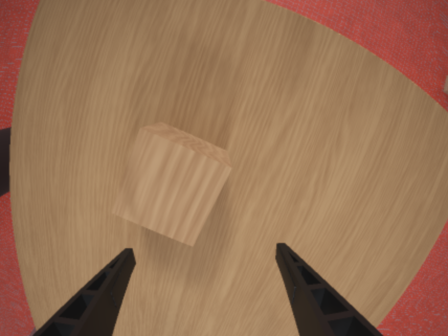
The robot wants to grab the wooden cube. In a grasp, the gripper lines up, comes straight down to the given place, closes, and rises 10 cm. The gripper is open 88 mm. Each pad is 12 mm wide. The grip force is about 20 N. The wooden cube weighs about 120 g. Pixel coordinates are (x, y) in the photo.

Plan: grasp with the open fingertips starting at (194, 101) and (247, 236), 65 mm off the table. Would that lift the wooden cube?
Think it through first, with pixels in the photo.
Way in: clear.
Between the pads: nothing. They close 6 mm short of it.
Answer: No
